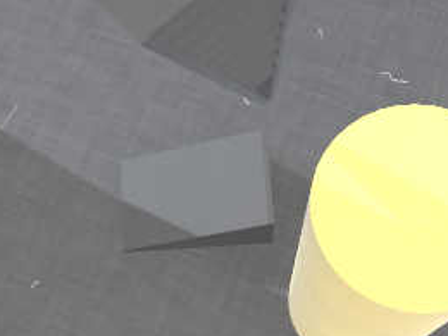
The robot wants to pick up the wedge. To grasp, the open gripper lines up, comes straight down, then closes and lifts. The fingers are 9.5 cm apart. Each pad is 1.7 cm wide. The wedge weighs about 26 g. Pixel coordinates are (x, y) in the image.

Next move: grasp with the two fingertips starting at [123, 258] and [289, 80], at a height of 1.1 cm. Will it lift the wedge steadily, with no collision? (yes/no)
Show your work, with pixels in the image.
Way in: clear.
The fingers overlap it by 1.3 cm from their tips.
They meet a corner or a slope.
That's too steep for friction to hold.
Answer: no
